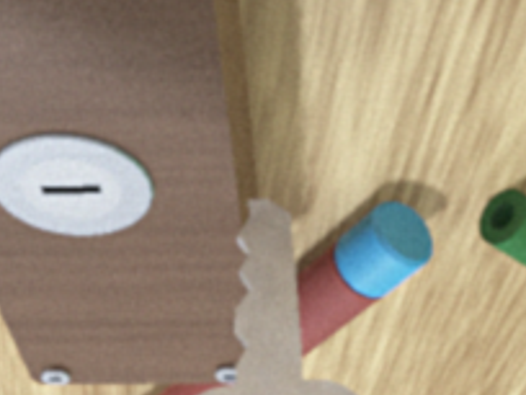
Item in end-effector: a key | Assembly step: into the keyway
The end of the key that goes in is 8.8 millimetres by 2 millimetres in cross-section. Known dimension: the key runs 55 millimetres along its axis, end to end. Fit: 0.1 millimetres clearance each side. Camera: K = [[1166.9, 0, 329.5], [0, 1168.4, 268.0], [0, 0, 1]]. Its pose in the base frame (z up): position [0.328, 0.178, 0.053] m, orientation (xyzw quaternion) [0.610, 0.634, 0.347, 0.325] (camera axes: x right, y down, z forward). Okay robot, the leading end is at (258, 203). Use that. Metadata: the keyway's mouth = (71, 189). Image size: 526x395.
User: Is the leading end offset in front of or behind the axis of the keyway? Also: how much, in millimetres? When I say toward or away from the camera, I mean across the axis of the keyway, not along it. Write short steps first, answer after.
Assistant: Leading end at (258, 203), keyway at (71, 189)
Gap along the axis ≈ 6.4 mm
Pushed straight in, it lands at (259, 168)
Its miss has a component of 38.2 px toward the viewer
Scale that way ≈ 4.09 px/mm
Offset = 38.2 / 4.09 = 9.3 mm
Answer: In front, 9.3 mm
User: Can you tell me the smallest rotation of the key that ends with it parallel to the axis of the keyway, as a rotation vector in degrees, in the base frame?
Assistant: [4, 0, 0]
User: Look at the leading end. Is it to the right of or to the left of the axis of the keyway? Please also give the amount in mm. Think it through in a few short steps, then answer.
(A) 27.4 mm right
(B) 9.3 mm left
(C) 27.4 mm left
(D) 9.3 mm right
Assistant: Leading end at (258, 203), keyway at (71, 189)
Gap along the axis ≈ 6.4 mm
Pushed straight in, it lands at (259, 168)
Its miss has a component of 186.1 px to the right
Scale that way ≈ 6.8 px/mm
Offset = 186.1 / 6.8 = 27.4 mm
Answer: A
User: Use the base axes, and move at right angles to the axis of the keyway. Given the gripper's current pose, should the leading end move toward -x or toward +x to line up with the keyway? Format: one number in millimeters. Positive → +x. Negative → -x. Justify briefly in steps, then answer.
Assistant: Move to the right ≈ -27.3 mm, along [0.12, 0.99, 0.00]
Move away from the viewer ≈ 9.3 mm, along [0.99, -0.12, 0.00]
x: -27.3 × 0.12 + 9.3 × 0.99 = 5.9 mm
Answer: 5.9
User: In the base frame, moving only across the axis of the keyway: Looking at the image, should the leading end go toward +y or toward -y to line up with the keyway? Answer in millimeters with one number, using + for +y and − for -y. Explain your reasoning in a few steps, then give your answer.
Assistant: Move to the right ≈ -27.3 mm, along [0.12, 0.99, 0.00]
Move away from the viewer ≈ 9.3 mm, along [0.99, -0.12, 0.00]
y: -27.3 × 0.99 + 9.3 × -0.12 = -28.1 mm
Answer: -28.1
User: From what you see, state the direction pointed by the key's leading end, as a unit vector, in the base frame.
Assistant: [0.00, -0.07, -1.00]
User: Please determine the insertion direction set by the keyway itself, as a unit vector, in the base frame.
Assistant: [0.00, 0.00, -1.00]
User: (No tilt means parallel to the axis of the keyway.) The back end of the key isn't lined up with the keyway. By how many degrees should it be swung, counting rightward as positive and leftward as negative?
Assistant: -4°
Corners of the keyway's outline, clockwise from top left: (39, 185), (100, 184), (102, 193), (42, 194)
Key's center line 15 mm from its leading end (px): (264, 292)
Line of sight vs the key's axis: 54°
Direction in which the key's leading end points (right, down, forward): [-0.08, -0.83, 0.55]
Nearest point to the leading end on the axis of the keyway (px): (66, 224)
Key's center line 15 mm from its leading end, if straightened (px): (256, 292)
